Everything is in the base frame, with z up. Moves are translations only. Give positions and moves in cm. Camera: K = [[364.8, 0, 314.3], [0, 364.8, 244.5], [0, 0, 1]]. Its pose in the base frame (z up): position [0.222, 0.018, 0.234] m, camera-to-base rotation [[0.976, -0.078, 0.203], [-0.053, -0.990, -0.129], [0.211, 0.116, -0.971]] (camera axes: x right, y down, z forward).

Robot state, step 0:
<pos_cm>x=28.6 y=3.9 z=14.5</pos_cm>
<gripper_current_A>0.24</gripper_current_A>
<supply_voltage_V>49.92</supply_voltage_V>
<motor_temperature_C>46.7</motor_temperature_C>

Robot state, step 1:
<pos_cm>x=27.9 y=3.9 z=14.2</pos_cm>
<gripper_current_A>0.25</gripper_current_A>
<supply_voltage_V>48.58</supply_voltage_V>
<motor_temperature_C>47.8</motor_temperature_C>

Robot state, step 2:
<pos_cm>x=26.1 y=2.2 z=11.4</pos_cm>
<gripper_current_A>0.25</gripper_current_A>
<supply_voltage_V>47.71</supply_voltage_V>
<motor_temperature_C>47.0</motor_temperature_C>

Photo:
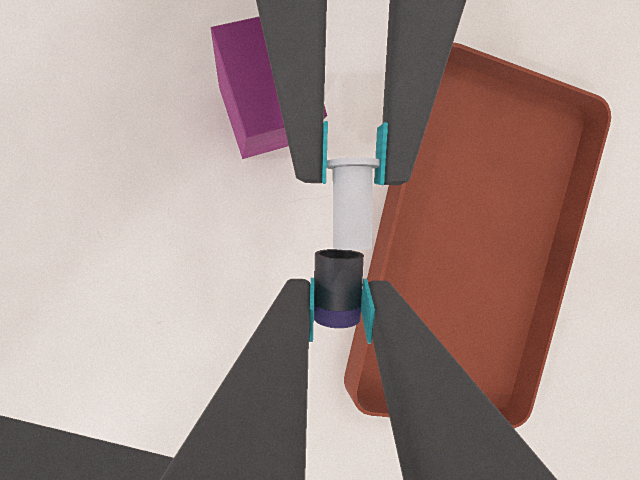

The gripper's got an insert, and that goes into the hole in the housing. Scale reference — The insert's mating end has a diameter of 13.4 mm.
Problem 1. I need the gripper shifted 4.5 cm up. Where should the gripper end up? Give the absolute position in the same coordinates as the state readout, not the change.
x=26.1 y=2.2 z=15.9
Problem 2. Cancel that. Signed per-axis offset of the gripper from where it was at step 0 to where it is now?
x=-2.5 y=-1.7 z=-3.1
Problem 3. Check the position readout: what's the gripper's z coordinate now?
11.4 cm
